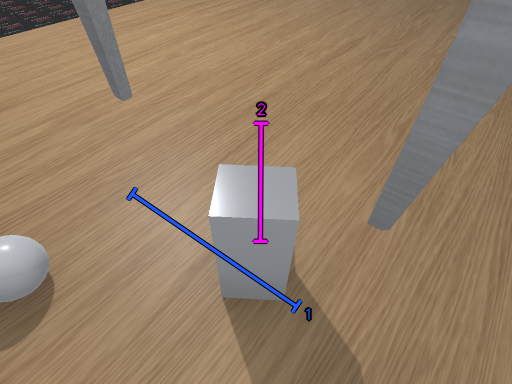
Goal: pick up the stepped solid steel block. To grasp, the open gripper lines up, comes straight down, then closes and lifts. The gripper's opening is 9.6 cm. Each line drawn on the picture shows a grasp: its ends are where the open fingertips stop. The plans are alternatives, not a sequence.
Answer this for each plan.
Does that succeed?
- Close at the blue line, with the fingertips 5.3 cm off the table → No
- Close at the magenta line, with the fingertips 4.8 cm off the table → No
